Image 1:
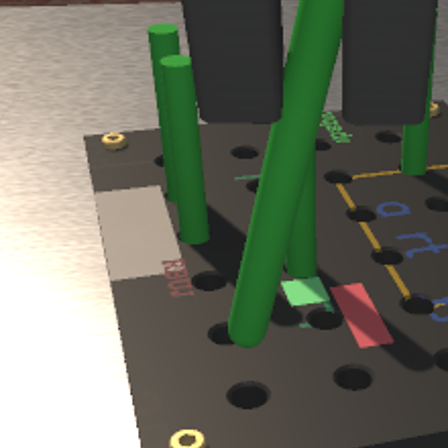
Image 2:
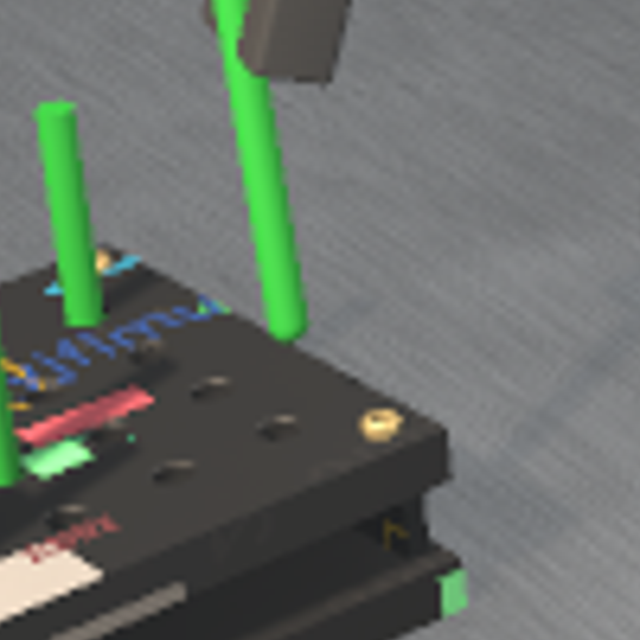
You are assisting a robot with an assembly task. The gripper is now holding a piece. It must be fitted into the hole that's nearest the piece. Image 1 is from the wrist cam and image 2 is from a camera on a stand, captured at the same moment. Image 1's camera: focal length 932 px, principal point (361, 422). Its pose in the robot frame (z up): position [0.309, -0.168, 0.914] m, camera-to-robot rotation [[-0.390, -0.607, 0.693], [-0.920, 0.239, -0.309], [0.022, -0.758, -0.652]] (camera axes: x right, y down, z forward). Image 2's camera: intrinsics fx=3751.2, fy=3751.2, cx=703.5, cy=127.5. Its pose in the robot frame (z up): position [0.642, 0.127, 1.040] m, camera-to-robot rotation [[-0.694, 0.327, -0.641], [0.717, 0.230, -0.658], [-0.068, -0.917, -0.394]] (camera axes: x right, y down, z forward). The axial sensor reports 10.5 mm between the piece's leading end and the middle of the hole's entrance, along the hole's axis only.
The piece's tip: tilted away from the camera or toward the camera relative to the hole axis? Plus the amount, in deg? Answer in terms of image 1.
away, 3°
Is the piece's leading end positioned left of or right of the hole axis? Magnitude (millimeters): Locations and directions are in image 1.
left, 0.2 mm
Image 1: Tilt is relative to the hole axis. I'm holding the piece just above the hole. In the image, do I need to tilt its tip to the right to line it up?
Yes
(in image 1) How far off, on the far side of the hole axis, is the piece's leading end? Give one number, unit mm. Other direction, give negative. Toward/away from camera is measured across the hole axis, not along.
-2.9
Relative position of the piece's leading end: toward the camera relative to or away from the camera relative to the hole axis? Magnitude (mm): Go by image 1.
toward, 2.9 mm
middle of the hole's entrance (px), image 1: (248, 394)
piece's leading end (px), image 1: (243, 343)
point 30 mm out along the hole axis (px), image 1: (233, 187)
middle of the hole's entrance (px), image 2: (278, 428)
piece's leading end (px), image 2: (291, 342)
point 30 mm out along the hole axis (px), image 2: (249, 198)
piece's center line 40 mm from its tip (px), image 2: (235, 9)
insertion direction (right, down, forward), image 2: [0.07, 0.92, 0.39]
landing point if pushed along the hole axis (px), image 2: (301, 421)
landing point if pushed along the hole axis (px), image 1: (248, 408)
